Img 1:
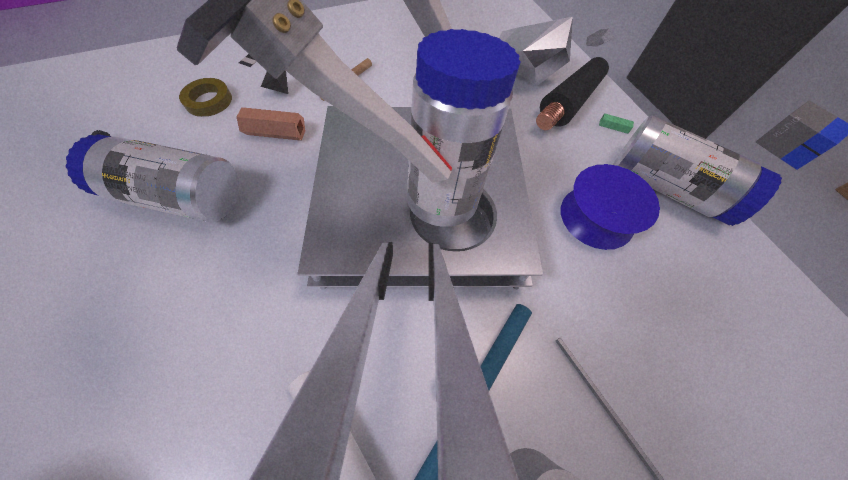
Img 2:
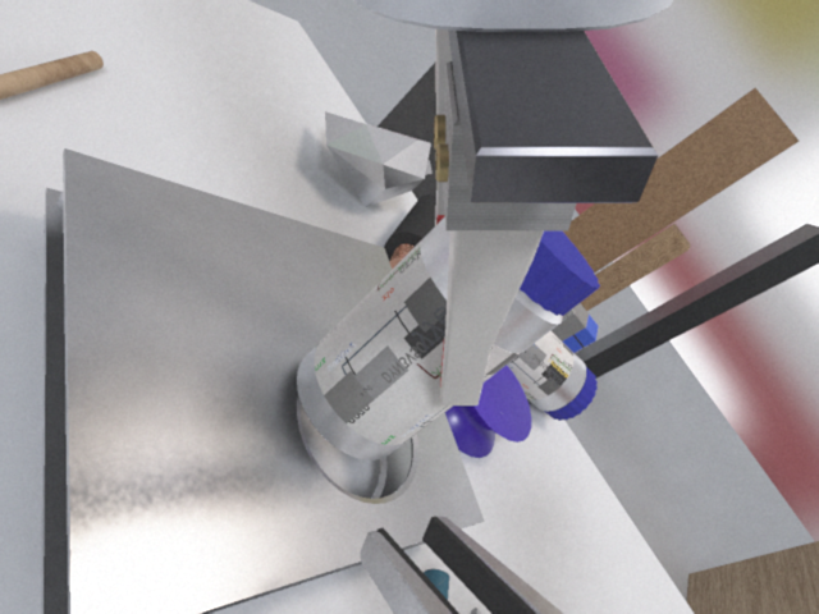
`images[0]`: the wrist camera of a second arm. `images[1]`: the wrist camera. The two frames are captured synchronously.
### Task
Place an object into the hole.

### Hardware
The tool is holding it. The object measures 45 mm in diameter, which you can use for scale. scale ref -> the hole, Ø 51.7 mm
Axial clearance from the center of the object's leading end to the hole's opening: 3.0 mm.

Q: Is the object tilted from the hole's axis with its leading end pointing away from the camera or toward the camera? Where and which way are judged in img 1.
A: Toward
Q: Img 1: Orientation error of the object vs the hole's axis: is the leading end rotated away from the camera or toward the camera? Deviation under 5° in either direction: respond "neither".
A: Toward
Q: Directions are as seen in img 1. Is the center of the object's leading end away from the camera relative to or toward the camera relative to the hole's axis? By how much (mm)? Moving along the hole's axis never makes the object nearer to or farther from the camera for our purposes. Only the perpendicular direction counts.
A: 5.3 mm away
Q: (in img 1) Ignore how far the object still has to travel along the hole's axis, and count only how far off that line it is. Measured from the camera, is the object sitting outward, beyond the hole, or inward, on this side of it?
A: Outward
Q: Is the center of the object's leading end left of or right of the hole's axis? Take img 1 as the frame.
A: Left
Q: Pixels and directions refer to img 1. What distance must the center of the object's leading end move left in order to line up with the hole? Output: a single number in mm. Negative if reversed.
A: -8.4
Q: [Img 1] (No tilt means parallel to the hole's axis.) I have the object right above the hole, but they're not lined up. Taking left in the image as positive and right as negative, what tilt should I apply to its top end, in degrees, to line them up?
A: 1.5°
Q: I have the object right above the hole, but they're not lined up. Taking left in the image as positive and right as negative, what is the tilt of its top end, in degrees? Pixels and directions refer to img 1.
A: -1.5°
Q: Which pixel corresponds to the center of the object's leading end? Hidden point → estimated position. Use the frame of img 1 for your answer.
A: (442, 200)
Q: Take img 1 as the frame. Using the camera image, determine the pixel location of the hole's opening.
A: (453, 212)
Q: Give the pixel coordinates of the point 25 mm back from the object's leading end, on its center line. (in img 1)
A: (447, 171)
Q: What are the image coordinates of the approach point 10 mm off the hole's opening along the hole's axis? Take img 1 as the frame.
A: (455, 203)
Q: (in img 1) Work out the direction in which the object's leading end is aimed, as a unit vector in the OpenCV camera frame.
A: [-0.08, 0.57, 0.82]
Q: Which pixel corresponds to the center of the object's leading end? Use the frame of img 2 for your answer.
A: (347, 404)
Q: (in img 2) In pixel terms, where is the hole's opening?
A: (362, 425)
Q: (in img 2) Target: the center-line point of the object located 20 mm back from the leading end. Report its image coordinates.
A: (384, 372)
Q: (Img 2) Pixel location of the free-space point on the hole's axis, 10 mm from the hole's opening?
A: (380, 413)
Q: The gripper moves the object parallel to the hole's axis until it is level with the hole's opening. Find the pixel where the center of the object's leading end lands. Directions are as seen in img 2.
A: (342, 408)
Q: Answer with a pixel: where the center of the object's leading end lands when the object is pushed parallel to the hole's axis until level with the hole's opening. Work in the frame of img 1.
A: (441, 203)
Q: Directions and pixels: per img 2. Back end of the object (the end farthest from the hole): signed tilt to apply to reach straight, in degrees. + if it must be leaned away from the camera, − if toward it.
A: -5.6°
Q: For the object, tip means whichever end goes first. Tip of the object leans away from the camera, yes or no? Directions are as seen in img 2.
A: No
